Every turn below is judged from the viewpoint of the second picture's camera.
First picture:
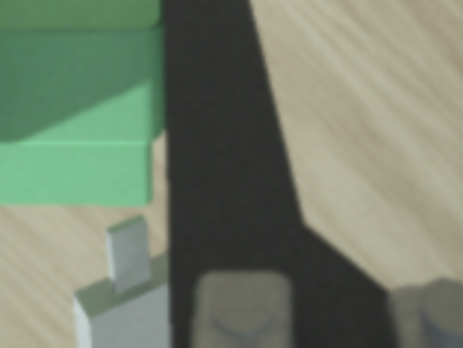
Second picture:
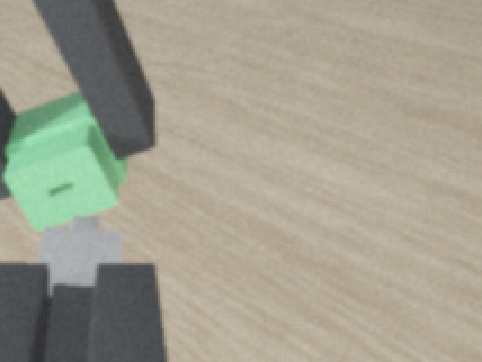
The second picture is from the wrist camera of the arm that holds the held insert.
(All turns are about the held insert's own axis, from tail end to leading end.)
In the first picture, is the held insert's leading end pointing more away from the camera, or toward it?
toward
